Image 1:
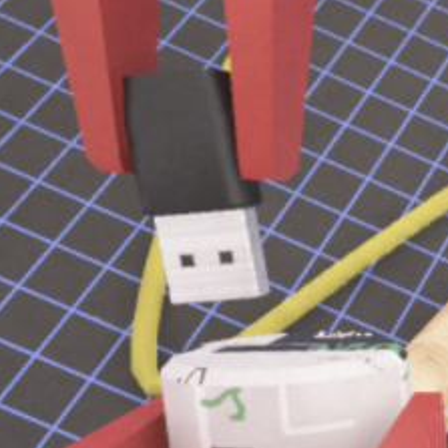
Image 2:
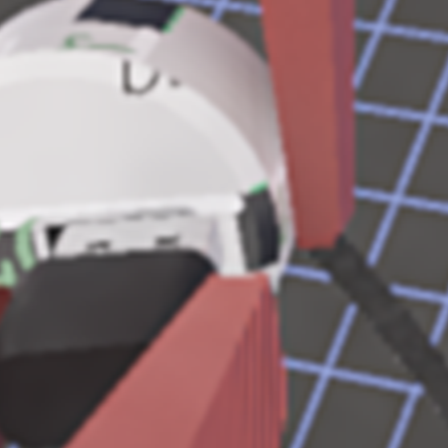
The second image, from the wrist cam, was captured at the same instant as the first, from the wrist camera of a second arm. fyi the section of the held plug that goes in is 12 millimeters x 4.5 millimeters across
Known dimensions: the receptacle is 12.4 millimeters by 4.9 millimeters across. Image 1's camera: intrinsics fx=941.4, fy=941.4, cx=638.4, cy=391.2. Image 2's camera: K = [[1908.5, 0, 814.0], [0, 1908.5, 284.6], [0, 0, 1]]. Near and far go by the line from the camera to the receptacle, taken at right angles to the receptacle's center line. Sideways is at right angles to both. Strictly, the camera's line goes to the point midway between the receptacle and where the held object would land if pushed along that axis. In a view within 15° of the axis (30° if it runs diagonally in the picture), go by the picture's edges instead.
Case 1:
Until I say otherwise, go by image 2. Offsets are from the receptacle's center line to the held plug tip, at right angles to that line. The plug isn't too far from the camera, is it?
No, it isn't.
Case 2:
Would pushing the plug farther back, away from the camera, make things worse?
No
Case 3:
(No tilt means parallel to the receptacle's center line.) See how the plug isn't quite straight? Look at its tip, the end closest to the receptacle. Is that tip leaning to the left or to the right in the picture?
Left
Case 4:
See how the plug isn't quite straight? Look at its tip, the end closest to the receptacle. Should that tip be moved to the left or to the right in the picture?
Right
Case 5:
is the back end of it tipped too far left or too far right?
right
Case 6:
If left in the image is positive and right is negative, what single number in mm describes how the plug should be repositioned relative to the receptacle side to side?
+2 mm
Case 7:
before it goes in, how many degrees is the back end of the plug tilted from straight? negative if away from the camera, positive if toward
+4°
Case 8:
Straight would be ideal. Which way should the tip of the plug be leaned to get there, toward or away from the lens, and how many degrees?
Toward the lens, 4°
